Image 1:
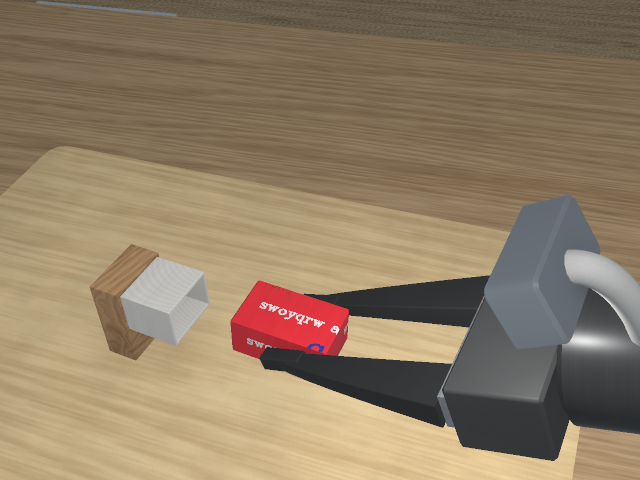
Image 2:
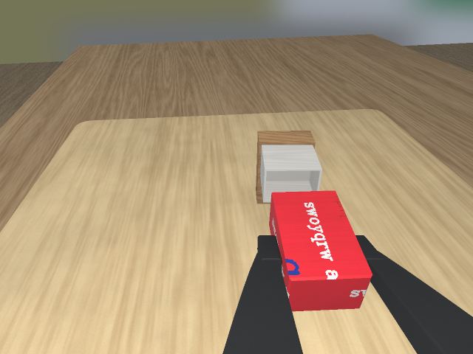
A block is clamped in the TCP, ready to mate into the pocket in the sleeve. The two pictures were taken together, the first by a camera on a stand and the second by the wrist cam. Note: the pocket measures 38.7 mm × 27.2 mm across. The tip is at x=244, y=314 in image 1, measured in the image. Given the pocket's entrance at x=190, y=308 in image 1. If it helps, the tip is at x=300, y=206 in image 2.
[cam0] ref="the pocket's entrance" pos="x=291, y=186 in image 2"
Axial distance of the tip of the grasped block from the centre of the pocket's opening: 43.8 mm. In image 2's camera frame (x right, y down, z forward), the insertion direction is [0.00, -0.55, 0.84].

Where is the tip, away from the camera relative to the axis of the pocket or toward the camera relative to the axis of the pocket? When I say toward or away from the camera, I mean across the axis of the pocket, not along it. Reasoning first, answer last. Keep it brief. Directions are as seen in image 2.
Image 2: tip at x=300, y=206, pocket at x=291, y=186
Image 1: tip at x=244, y=314, pocket at x=190, y=308
Let g be the gap along the axis, d the offset away from image 2's camera, and s the offset to the right in image 2
s ≈ 2.5 mm
In image 2 it looks 13.5 mm out along the axis: 0.58 g + 0.81 d - 0.01 s = 13.5
In image 1 it looks 32.7 mm out along the axis: 0.88 g + 0.44 d + 0.17 s = 32.7
Solving: g = 44.1 mm, d = -14.9 mm
Answer: Toward

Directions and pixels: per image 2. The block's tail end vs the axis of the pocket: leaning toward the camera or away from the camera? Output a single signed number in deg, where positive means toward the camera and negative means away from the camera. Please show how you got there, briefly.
If it were straight, the block would be seen about 39° from end-on
It's seen about 44° from end-on
Its tail end leans 44 - 39 = 5° away from the camera, so its tip points toward the camera
Answer: -5

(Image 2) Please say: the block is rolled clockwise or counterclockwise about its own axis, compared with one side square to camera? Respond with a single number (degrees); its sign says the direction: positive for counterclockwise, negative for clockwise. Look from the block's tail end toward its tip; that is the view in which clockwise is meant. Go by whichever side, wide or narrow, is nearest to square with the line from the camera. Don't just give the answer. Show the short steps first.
Across its tip, its midline runs from x=271, y=207 to x=329, y=206
Square to the camera, that would run from x=272, y=214 to x=329, y=199
So it's rolled about 19° clockwise
Answer: -19

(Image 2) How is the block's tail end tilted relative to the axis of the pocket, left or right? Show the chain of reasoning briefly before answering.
Tip at x=300, y=206
50 mm back along its center line: x=320, y=274
If it were straight, that would be at x=316, y=270
The difference has a component of 3.0 px right
At about 2.06 px/mm, that's 3.0 / 2.06 = 1.5 mm
Its tail end leans asin(1.5 / 50) = 2° that way, so its tip points left
Answer: Right

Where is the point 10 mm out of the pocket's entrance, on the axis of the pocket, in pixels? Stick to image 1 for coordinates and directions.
x=203, y=313

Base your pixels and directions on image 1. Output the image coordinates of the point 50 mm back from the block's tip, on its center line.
x=318, y=339

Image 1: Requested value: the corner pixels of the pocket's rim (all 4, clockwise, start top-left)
x=203, y=274, x=208, y=303, x=177, y=343, x=170, y=314

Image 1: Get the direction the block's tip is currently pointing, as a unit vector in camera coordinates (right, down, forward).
[-0.92, -0.28, 0.28]

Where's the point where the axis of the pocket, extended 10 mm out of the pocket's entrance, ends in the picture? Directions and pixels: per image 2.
x=293, y=194

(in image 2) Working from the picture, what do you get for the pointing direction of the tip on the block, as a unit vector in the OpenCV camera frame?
[-0.05, -0.60, 0.80]

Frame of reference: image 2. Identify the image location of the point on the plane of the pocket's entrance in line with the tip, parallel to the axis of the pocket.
x=291, y=169

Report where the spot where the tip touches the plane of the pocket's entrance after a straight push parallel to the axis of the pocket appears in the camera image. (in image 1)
x=185, y=294

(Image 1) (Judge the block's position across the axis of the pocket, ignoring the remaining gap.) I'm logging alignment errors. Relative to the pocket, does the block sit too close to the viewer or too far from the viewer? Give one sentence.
It sits too close to the viewer.
